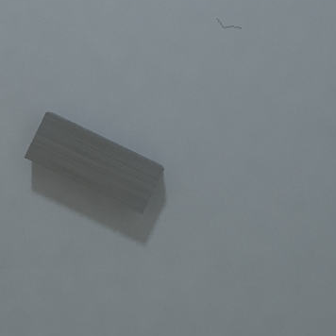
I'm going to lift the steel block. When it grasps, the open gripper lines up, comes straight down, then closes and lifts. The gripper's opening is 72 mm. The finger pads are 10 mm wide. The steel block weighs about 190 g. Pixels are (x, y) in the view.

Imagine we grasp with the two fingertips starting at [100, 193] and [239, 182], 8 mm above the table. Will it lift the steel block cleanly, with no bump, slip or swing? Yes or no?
No
